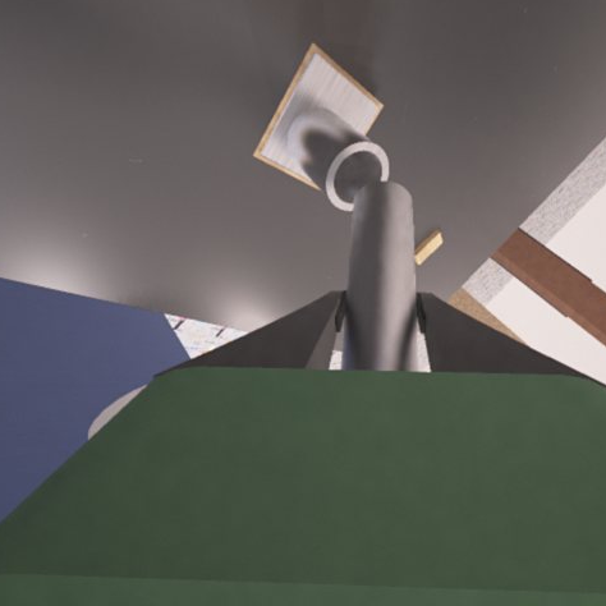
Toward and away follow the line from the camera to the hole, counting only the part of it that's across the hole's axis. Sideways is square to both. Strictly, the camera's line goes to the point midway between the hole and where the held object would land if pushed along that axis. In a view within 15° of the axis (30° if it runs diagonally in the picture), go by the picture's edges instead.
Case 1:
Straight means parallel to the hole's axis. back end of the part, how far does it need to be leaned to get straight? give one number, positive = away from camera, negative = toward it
+13°
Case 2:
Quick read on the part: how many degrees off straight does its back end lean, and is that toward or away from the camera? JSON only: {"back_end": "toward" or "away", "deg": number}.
{"back_end": "toward", "deg": 13}
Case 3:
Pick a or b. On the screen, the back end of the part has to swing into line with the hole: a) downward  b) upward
b
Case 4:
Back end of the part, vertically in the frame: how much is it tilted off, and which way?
32°, down
